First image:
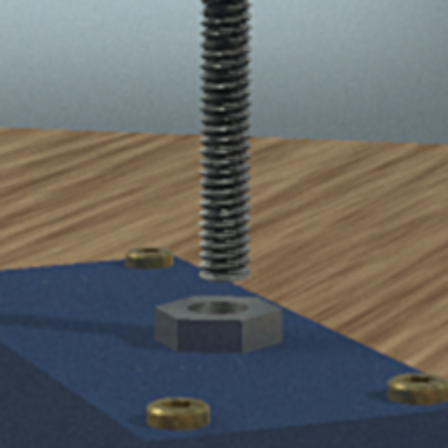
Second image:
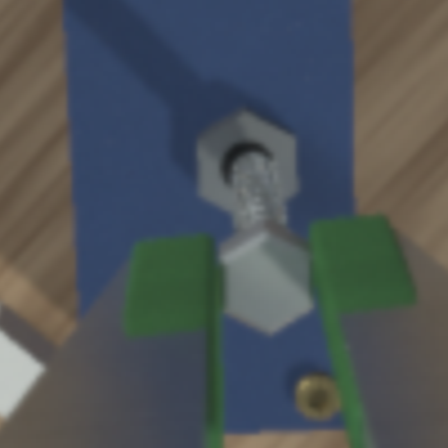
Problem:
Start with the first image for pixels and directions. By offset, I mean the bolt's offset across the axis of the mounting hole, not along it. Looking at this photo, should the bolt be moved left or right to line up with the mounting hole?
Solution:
It should be moved left.

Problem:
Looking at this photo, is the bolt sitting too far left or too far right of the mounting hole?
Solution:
It's sitting too far right.

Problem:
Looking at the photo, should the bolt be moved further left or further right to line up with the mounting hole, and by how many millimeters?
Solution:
Further left, 1 mm
